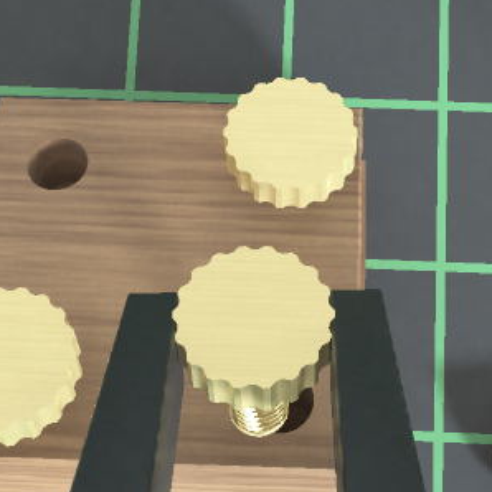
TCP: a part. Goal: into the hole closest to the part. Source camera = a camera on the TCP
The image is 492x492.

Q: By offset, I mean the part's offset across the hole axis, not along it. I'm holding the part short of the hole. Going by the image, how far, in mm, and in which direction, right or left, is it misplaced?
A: 3 mm, left
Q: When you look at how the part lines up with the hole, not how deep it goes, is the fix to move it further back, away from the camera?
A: Yes
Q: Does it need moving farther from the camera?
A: Yes.
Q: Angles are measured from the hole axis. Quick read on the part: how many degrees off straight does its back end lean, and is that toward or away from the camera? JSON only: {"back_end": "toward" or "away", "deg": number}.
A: {"back_end": "away", "deg": 6}
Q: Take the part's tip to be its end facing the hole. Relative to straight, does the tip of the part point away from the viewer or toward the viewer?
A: toward
